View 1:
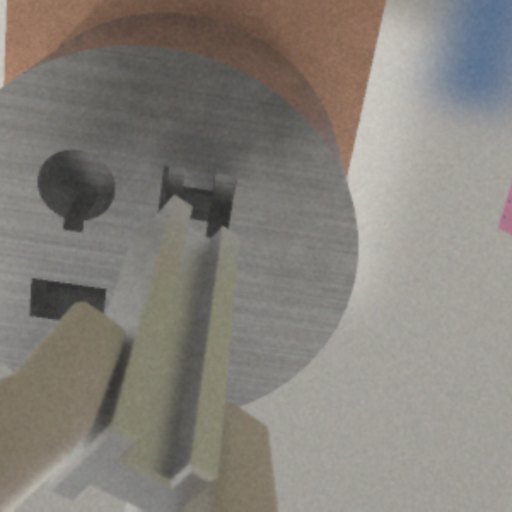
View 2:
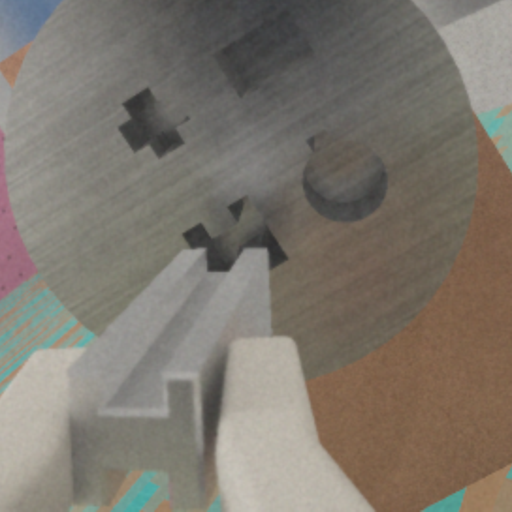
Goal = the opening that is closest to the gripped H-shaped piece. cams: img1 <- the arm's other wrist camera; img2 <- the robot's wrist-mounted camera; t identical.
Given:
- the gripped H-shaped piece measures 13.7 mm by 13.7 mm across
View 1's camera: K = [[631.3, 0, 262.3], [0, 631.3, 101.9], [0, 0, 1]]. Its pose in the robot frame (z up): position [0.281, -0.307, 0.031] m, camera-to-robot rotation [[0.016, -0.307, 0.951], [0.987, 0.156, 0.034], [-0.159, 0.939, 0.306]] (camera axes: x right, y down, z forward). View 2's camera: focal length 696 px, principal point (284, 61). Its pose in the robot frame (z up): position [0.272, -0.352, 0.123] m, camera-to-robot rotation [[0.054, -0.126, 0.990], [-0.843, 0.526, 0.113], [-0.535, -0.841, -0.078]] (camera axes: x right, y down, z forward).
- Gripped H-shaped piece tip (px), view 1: (184, 239)
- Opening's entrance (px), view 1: (195, 204)
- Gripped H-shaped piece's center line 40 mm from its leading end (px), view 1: (136, 458)
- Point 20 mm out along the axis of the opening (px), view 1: (181, 259)
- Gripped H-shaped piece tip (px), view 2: (228, 290)
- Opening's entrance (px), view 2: (235, 246)
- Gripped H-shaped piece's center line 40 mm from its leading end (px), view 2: (145, 424)
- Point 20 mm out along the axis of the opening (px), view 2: (219, 297)
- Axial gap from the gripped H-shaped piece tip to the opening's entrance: 15.7 mm
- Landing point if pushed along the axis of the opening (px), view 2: (239, 251)
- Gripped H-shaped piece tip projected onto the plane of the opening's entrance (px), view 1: (195, 198)

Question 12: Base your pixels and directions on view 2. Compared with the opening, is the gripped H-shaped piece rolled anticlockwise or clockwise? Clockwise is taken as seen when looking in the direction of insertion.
Clockwise

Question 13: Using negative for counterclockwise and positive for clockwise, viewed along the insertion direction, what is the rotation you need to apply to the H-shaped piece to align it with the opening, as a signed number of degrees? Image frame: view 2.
-29°

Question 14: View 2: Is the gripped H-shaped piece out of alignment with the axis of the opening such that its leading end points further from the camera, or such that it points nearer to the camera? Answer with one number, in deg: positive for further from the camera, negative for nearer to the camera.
4

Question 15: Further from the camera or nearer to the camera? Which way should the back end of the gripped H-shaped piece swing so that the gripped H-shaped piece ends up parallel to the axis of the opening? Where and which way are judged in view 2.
Further

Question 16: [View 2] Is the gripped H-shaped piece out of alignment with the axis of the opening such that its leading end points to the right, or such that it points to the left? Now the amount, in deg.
Right, 6°

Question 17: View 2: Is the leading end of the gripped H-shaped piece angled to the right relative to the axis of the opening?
Yes
